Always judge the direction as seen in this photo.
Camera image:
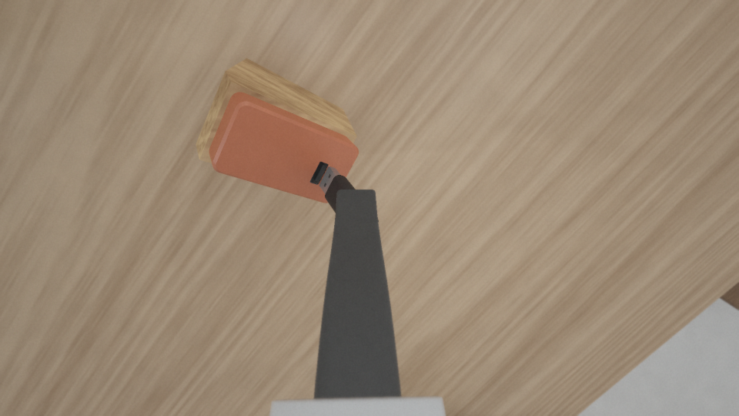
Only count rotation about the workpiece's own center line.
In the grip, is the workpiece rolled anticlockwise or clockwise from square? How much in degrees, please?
clockwise, 30°
